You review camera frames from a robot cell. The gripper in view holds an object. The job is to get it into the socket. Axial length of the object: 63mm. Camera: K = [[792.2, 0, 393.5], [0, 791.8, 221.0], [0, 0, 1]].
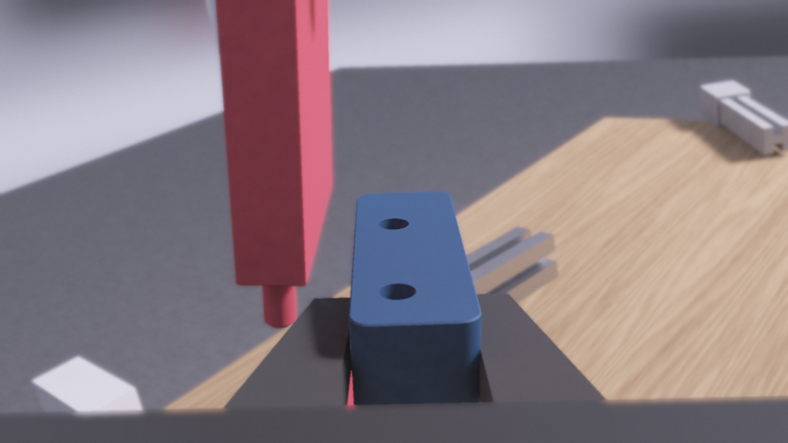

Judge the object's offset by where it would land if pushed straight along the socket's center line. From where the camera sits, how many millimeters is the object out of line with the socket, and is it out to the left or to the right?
15 mm, to the left
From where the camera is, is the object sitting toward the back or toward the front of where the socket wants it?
front
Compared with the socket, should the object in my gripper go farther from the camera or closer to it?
It should go farther from the camera.
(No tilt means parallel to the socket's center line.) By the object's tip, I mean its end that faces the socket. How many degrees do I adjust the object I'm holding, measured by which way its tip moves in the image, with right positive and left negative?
2°
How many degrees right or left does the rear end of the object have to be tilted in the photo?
2° left.
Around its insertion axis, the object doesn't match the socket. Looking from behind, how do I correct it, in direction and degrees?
Counter-clockwise by 2°
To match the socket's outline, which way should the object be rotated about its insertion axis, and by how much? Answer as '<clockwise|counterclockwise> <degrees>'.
counterclockwise 2
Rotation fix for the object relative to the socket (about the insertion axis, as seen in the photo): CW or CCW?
CCW
